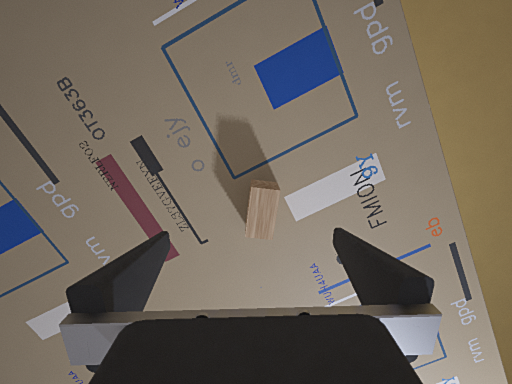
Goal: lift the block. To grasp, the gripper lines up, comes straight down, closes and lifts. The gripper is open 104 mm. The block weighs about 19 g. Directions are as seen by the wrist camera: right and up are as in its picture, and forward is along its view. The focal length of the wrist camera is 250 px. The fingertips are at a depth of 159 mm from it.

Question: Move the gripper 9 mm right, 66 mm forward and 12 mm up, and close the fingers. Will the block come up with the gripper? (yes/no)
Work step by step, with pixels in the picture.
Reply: Open fingertips: [205, 211] and [320, 209]
Their height above the table: 18 mm
Way in: clear.
The fingers overlap it by 9 mm from their tips.
Width at the pads: 26 mm
Once gripped, the pads press on it about 5° from head-on.
Weight: about 19 g
Center of mass: [261, 208], 1 mm horizontally from the middle of where it's gripped
The pads can hold that.
Answer: yes

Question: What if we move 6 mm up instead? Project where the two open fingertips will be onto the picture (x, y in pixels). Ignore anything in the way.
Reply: [169, 229] and [333, 226]

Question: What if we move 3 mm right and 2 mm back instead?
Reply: [173, 240] and [338, 236]

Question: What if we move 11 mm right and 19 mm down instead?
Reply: [187, 269] and [350, 266]

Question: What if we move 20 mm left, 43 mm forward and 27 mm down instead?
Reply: [163, 263] and [292, 260]

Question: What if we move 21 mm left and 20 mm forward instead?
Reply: [149, 235] and [295, 232]

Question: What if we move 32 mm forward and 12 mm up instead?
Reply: [184, 215] and [320, 212]

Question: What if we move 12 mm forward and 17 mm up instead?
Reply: [175, 211] and [327, 208]

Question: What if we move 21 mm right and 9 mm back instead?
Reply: [200, 242] and [372, 238]
